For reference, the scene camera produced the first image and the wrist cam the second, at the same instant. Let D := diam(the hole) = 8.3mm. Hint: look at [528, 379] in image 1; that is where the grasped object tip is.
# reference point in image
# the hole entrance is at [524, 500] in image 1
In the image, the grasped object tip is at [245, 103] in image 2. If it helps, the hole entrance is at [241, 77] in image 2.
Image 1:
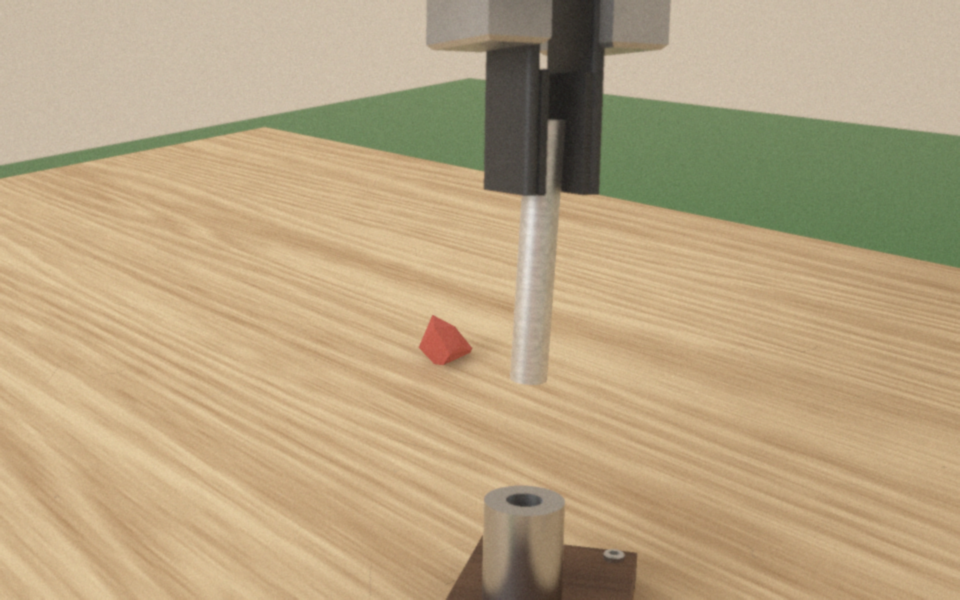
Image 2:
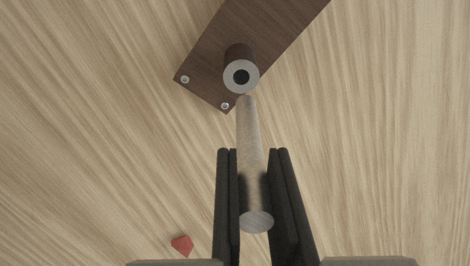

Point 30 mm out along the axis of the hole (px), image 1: [527, 369]
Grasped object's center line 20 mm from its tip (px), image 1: [534, 289]
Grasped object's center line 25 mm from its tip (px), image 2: [248, 140]
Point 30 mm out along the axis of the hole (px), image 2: [244, 109]
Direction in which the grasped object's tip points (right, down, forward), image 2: [0.00, -0.56, 0.83]
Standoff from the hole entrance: 28.2 mm
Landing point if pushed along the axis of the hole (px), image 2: [242, 74]
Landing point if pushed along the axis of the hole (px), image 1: [525, 502]
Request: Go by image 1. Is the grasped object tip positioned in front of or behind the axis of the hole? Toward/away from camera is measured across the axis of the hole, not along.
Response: In front
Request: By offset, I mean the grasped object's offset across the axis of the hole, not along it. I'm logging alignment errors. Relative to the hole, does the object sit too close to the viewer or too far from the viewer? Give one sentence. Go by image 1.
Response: It sits too close to the viewer.
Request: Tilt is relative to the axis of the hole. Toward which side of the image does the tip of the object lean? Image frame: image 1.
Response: Left
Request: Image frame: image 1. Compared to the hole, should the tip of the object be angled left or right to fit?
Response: Right.
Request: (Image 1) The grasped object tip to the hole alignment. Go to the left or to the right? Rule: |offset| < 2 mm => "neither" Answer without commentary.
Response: neither
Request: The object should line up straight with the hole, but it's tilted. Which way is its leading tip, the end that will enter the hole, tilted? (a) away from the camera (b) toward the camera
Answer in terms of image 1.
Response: a
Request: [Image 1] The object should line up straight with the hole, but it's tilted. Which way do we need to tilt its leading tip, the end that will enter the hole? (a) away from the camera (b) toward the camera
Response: b
